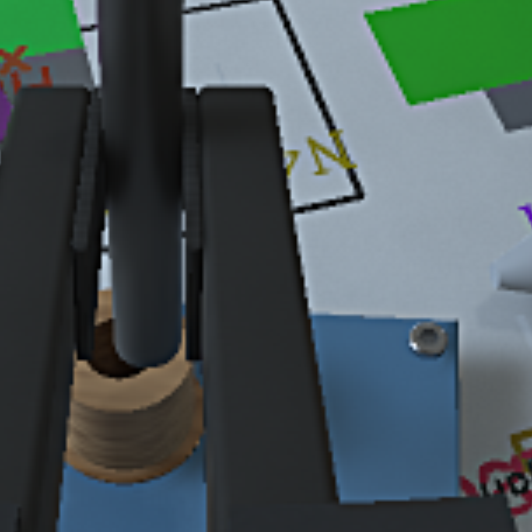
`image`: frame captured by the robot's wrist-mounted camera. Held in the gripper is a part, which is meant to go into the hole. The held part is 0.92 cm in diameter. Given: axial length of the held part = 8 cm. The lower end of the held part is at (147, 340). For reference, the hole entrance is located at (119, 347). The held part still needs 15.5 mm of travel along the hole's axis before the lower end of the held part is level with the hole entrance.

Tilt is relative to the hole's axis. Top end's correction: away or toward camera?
toward
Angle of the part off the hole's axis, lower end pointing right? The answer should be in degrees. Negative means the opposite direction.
-1
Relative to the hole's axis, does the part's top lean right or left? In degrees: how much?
Right, 1°
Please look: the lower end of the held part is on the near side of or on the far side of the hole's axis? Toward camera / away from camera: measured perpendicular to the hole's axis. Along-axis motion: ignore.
Near side
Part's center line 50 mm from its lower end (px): (142, 85)
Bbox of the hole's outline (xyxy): [83, 317, 156, 378]
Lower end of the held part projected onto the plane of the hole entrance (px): (151, 395)
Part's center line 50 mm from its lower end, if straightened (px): (134, 97)
